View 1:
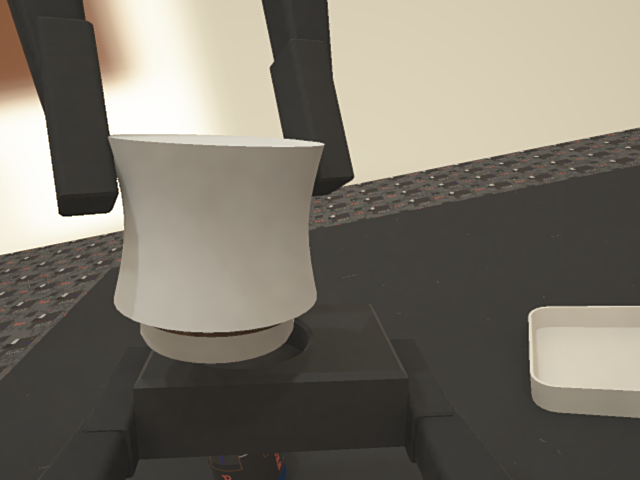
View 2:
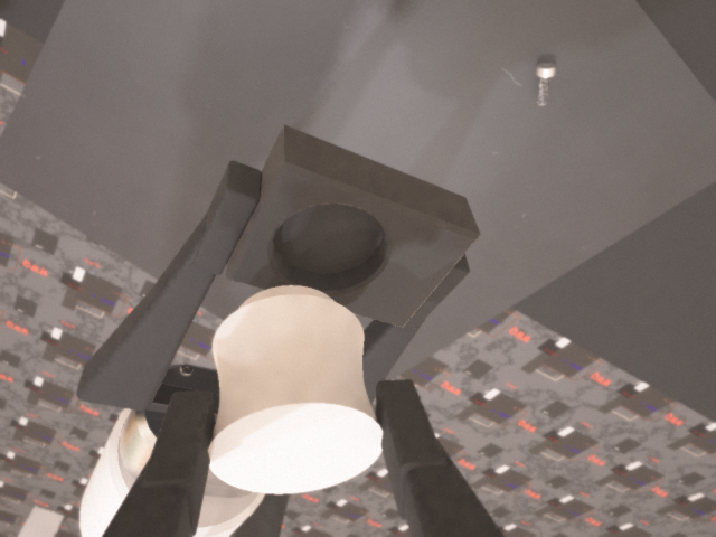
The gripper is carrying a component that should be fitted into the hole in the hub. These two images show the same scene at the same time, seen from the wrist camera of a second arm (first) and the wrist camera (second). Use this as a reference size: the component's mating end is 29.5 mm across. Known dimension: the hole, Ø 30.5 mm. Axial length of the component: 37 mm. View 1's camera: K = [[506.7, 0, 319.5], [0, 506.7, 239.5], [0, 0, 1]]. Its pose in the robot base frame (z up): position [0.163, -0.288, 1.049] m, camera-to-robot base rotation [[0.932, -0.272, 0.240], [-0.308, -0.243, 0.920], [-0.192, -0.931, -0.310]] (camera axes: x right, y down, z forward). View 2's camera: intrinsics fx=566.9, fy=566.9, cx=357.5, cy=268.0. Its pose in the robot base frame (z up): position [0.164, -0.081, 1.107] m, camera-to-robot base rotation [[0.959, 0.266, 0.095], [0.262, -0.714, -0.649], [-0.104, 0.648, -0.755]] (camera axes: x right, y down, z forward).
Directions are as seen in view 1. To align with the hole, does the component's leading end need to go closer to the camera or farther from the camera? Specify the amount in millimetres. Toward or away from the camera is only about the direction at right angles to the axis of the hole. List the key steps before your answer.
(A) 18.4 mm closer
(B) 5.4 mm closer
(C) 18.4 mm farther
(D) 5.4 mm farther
View 1: leading end at (219, 330), hole at (245, 335)
View 2: leading end at (288, 322), hole at (330, 252)
Let g be the gap along the axis, d the offset away from view 1's camera, and s the offset to the right in view 1
s ≈ -5.6 mm
In view 1 it looks 1.3 mm out along the axis: 0.91 g + 0.42 d + 0.01 s = 1.3
In view 2 it looks 17.2 mm out along the axis: 0.67 g - 0.67 d + 0.32 s = 17.2
Solving: g = 10.0 mm, d = -18.4 mm
=> C

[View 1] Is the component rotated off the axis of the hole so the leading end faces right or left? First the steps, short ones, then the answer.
Leading end at (219, 330)
30 mm back along its center line: (219, 179)
If it were straight, that would be at (213, 179)
The difference has a component of 6.3 px right
At about 5.53 px/mm, that's 6.3 / 5.53 = 1.1 mm
Its tail end leans asin(1.1 / 30) = 2° that way, so its leading end points left
=> Left

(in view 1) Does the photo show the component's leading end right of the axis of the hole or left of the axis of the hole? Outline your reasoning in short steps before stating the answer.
Leading end at (219, 330), hole at (245, 335)
Gap along the axis ≈ 10.1 mm
Pushed straight in, it lands at (221, 375)
Its miss has a component of 25.7 px left
Scale that way ≈ 4.58 px/mm
Offset = 25.7 / 4.58 = 5.6 mm
=> Left
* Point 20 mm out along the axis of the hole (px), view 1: (243, 255)
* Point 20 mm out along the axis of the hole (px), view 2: (336, 309)
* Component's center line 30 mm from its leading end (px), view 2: (295, 423)
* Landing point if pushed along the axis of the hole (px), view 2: (287, 295)
